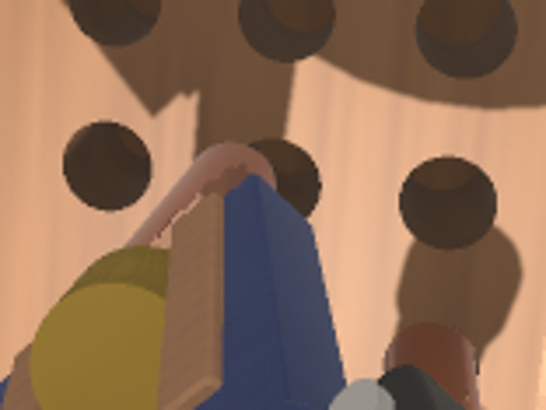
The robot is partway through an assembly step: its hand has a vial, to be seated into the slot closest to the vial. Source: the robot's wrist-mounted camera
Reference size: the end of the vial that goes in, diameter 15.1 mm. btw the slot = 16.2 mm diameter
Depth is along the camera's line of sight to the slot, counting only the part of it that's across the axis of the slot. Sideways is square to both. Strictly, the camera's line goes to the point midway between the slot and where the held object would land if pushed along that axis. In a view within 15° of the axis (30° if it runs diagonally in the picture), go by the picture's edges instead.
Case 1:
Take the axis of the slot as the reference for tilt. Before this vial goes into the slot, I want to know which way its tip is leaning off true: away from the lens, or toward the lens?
Away from the lens

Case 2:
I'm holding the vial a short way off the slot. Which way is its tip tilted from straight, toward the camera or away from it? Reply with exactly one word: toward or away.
away
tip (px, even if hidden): (232, 184)
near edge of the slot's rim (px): (294, 143)
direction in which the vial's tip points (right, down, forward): [0.15, -0.12, 0.98]
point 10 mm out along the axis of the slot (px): (266, 201)
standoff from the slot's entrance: 2.4 mm
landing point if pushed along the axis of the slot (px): (234, 181)
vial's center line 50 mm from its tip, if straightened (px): (170, 295)
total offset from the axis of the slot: 6.7 mm
